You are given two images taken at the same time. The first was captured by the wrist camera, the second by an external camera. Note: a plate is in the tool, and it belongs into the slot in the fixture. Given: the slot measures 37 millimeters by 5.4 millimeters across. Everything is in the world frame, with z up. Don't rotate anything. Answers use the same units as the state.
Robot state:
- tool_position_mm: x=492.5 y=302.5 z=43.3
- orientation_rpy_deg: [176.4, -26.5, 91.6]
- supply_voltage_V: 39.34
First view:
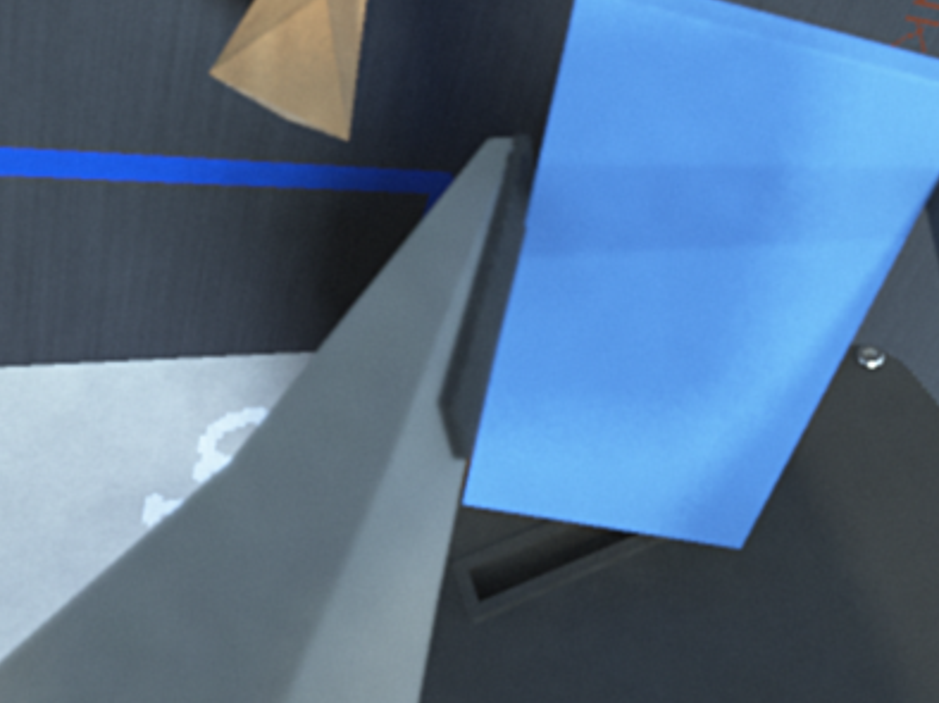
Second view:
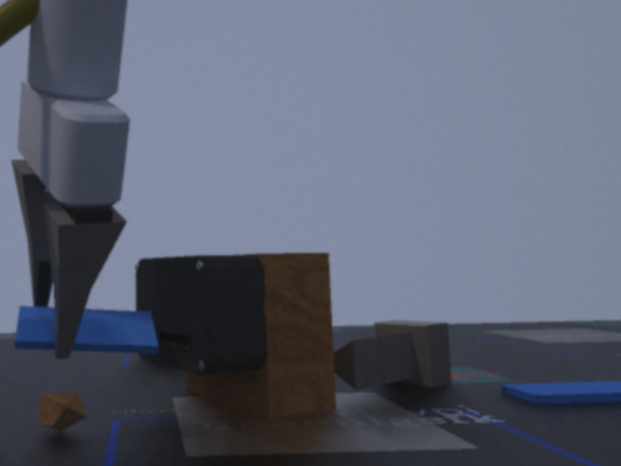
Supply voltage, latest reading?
39.34 V
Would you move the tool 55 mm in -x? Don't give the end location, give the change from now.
x=-55.0 y=0.0 z=0.0
